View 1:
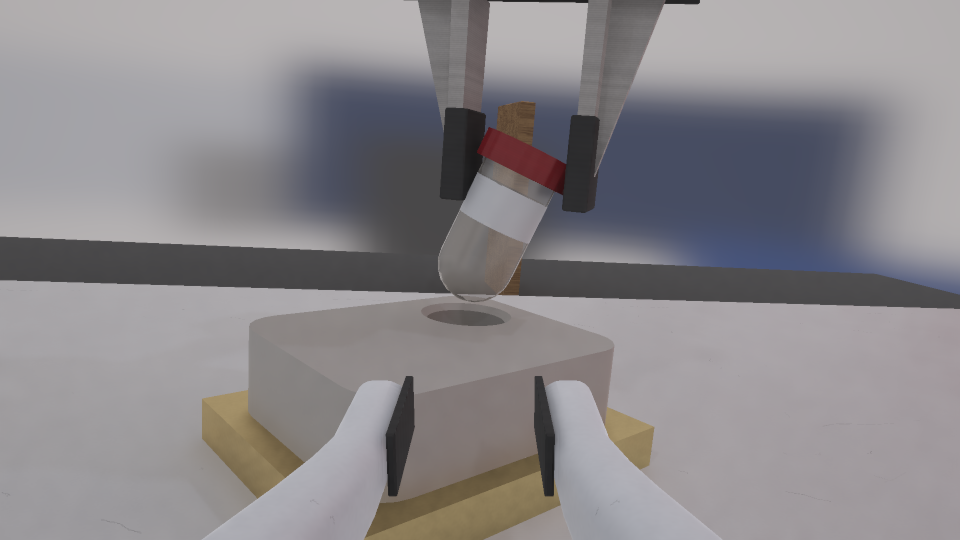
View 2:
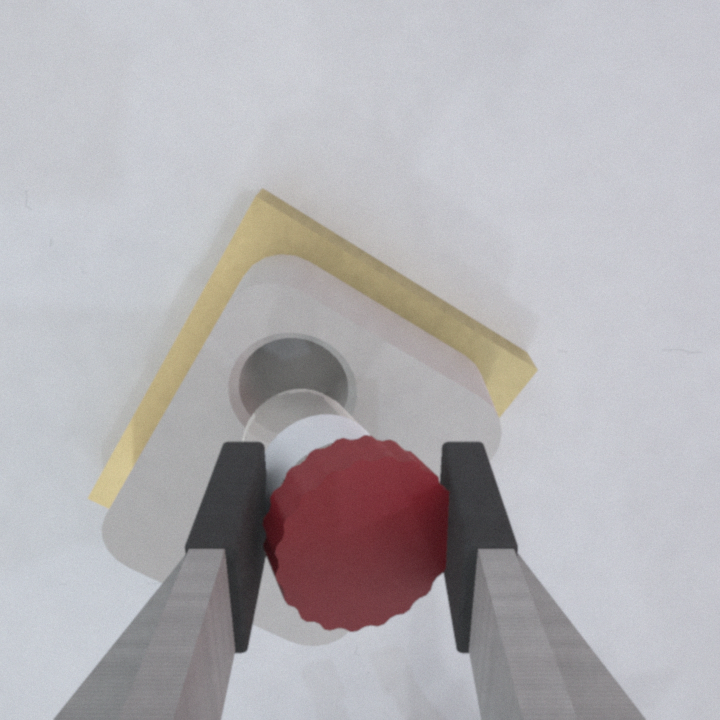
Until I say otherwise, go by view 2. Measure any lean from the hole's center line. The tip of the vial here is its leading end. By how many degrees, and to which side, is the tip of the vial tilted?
19° to the left

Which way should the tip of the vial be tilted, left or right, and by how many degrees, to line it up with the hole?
Right, 19 degrees

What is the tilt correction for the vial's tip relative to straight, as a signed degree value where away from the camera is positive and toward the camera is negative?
-11°

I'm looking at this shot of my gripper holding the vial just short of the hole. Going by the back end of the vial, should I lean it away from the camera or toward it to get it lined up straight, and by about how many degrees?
Away from the camera, 11°

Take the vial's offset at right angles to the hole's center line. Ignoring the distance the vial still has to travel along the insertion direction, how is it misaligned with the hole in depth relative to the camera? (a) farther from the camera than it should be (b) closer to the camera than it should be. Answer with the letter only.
a

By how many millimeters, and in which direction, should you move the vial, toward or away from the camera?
5.2 mm toward the camera

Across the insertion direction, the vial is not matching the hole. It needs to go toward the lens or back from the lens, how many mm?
Toward the lens, 5.2 mm.
